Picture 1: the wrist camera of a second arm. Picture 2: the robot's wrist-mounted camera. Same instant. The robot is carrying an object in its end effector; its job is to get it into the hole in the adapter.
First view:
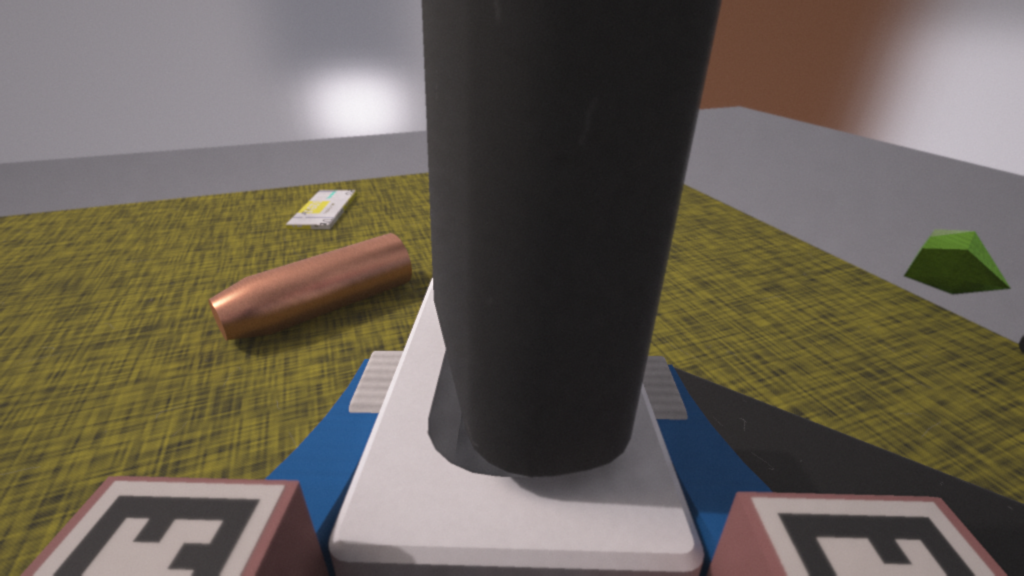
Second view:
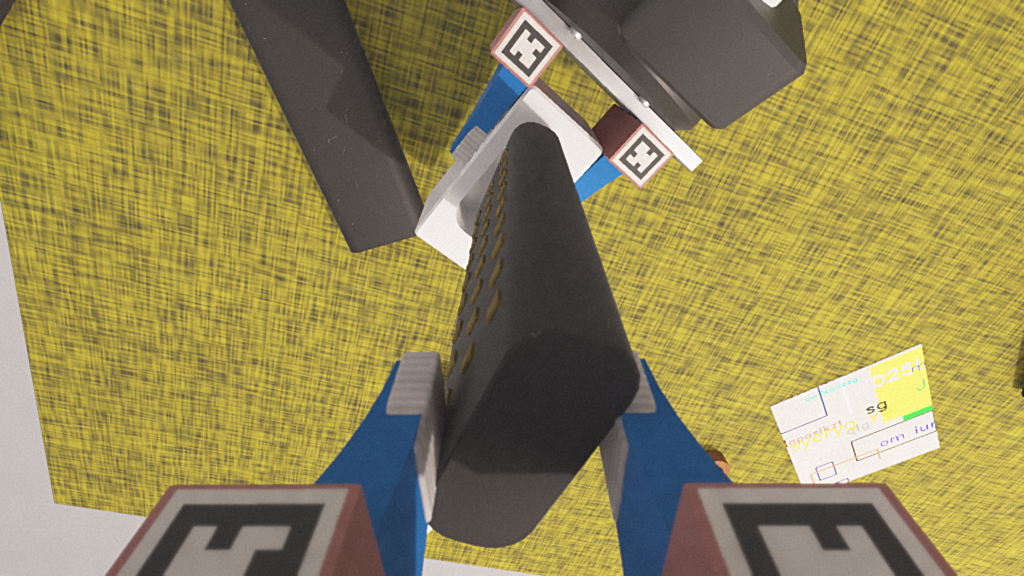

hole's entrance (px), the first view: [517, 350]
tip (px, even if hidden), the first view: [513, 349]
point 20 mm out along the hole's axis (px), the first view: [519, 229]
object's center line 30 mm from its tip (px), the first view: [524, 135]
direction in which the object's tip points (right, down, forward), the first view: [-0.03, 0.88, 0.47]
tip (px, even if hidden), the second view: [517, 184]
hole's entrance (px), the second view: [507, 189]
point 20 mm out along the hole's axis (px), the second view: [507, 209]
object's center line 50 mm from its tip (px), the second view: [517, 237]
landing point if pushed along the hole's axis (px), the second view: [516, 181]
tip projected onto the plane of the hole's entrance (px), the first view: [513, 368]
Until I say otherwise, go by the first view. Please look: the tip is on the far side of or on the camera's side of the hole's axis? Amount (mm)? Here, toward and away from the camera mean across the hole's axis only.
camera's side, 4.7 mm
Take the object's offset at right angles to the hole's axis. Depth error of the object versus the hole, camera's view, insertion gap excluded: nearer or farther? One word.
nearer
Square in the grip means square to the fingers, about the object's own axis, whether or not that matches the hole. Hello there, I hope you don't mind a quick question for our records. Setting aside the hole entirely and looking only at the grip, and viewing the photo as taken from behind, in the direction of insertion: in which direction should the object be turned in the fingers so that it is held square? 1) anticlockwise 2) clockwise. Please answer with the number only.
1
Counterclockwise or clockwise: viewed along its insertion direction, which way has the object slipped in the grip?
It has slipped clockwise in the grip.
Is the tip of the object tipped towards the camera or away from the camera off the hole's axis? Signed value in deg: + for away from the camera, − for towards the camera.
1
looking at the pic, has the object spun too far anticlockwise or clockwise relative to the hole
anticlockwise
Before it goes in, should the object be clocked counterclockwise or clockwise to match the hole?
clockwise
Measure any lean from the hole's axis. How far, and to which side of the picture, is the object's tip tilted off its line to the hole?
2° to the left
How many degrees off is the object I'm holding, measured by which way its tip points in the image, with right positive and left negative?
-2°
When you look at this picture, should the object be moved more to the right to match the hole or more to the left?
right
